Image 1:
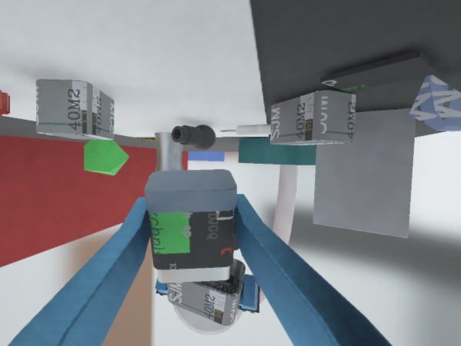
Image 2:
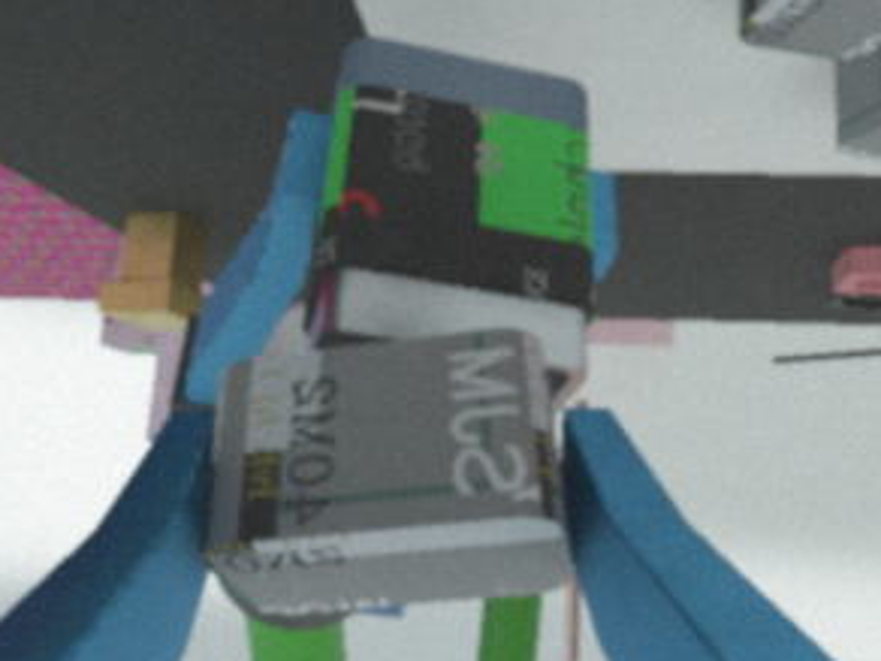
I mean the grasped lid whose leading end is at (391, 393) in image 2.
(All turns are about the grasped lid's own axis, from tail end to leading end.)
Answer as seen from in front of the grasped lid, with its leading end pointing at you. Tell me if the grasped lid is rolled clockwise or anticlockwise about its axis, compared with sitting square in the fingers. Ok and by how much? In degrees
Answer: clockwise, 12 deg

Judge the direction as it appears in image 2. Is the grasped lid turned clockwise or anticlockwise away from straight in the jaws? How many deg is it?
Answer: anticlockwise, 12 deg

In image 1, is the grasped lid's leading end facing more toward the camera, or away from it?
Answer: toward
